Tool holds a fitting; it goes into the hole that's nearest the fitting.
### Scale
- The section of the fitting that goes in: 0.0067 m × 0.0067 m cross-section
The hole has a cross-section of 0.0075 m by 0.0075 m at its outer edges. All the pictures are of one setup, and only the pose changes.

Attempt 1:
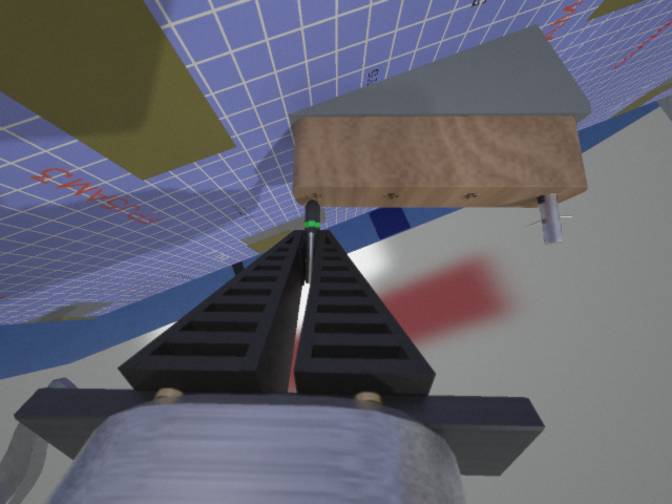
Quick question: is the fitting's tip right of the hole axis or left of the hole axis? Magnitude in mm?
0 mm
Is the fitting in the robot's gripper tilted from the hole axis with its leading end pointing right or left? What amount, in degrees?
0 deg
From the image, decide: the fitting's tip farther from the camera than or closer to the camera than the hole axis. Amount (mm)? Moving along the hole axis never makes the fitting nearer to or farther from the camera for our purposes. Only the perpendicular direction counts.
0 mm
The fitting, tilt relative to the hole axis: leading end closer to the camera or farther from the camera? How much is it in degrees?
0 deg
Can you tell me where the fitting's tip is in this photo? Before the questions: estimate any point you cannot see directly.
(313, 201)

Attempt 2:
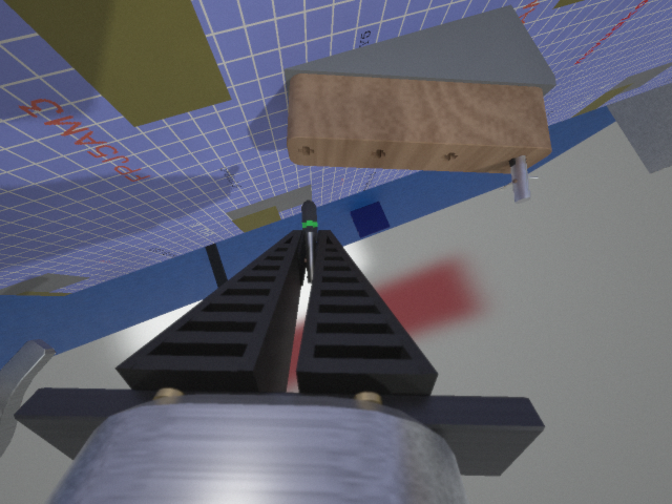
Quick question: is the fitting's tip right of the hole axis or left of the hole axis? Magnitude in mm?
right, 2 mm
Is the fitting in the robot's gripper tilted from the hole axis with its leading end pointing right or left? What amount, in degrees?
left, 4 deg
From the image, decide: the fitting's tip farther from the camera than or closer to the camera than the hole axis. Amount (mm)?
0 mm
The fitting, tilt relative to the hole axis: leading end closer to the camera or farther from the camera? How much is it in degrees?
farther, 3 deg
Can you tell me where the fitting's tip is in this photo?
(308, 201)

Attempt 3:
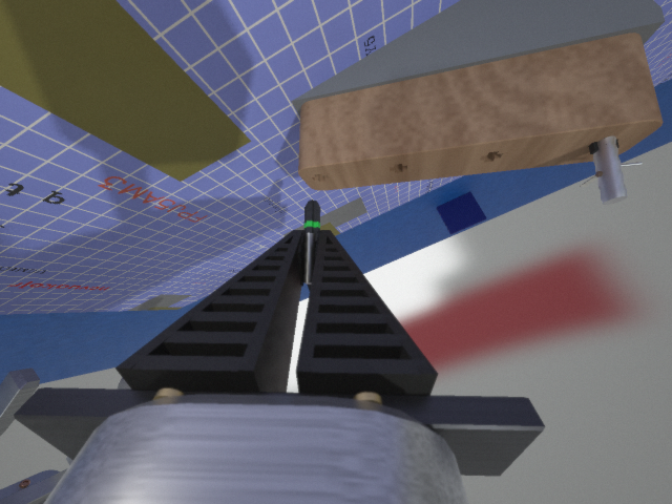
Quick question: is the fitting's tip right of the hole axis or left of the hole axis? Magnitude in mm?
left, 3 mm
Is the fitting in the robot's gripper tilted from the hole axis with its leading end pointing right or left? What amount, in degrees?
0 deg
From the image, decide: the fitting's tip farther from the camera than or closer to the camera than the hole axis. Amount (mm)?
farther, 1 mm
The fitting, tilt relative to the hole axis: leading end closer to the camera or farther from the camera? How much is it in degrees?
0 deg
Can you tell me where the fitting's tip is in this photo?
(312, 201)

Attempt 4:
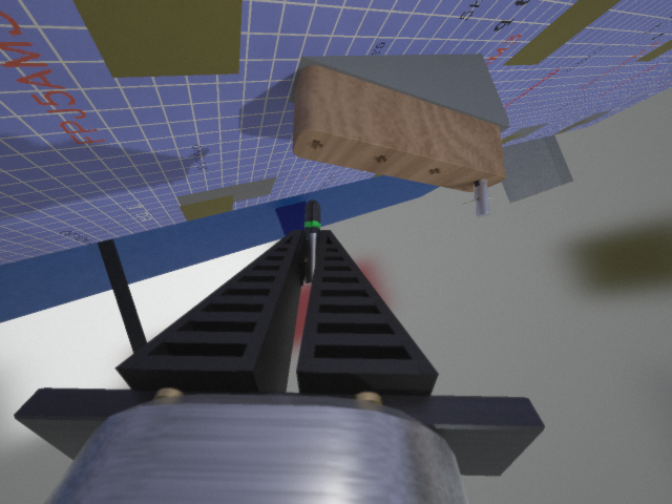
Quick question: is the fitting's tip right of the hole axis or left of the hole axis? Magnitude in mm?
0 mm
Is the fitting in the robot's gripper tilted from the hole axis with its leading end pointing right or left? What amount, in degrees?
0 deg
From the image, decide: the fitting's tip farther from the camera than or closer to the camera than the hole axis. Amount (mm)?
farther, 1 mm
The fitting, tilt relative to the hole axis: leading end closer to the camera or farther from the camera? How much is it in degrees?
0 deg
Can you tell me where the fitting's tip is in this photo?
(313, 201)

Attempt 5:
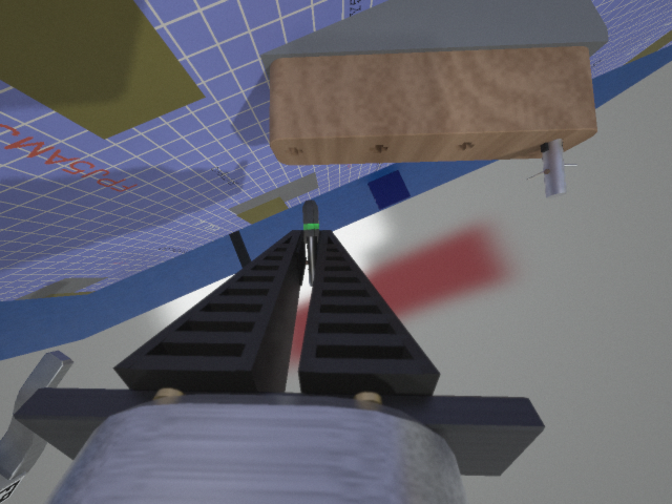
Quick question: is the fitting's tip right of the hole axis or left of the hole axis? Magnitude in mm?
right, 7 mm
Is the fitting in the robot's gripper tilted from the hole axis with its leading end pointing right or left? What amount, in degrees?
left, 3 deg
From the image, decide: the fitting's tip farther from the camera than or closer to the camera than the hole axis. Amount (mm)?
farther, 7 mm
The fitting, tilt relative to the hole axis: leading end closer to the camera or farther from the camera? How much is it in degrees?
closer, 6 deg
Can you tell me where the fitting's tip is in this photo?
(310, 200)

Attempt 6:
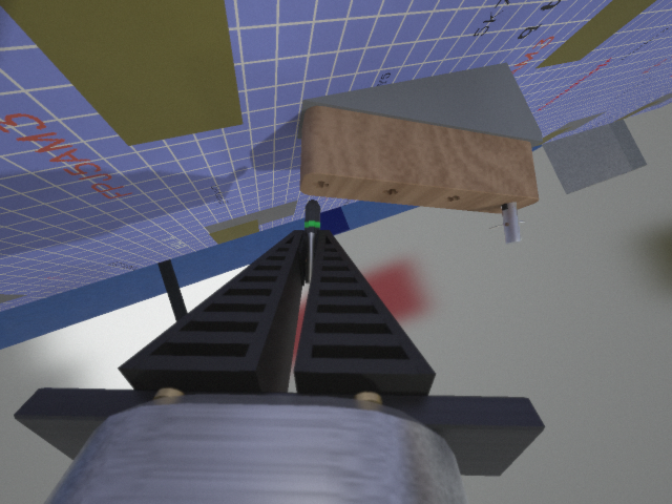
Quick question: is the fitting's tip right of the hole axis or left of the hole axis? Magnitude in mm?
left, 3 mm
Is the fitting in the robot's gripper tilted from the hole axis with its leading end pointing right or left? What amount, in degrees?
0 deg
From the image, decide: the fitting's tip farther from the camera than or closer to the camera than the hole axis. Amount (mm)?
closer, 1 mm
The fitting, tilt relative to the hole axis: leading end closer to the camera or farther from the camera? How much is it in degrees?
0 deg
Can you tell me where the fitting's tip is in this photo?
(313, 201)

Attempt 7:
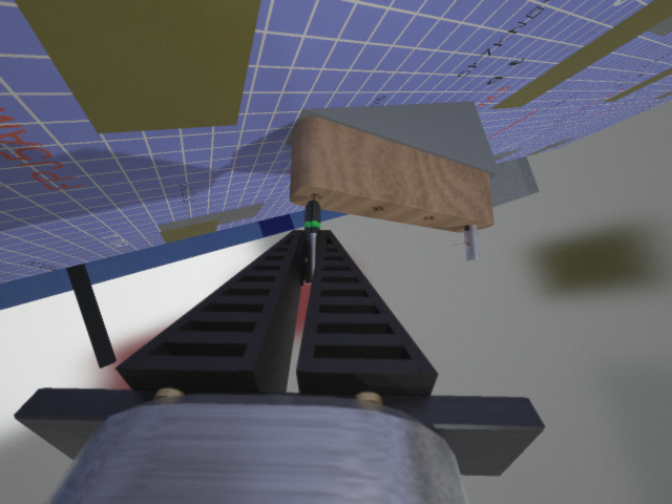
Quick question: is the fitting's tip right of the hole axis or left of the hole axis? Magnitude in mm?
0 mm
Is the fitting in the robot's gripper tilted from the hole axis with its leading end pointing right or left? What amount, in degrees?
0 deg
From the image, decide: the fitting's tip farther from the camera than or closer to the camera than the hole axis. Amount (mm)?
0 mm
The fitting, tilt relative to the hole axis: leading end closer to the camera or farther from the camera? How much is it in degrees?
0 deg
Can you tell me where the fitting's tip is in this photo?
(313, 201)

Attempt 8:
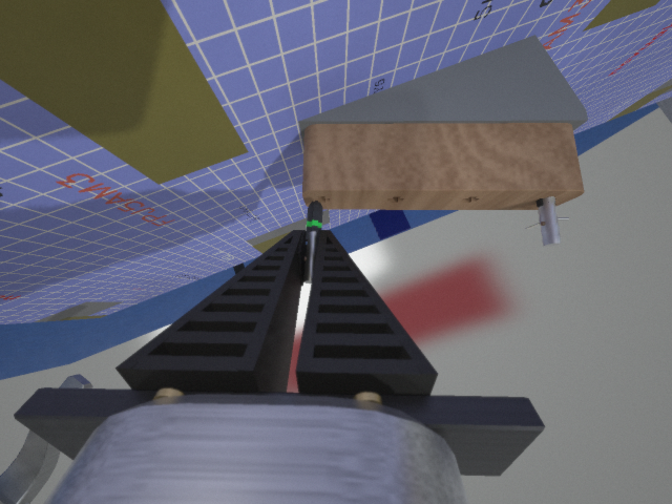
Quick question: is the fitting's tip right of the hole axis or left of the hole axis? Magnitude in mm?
left, 3 mm
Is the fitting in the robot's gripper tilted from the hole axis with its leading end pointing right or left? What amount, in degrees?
right, 3 deg
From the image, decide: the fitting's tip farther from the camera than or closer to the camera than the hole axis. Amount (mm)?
closer, 3 mm
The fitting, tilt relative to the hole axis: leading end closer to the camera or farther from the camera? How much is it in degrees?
farther, 5 deg
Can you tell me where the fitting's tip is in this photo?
(315, 202)
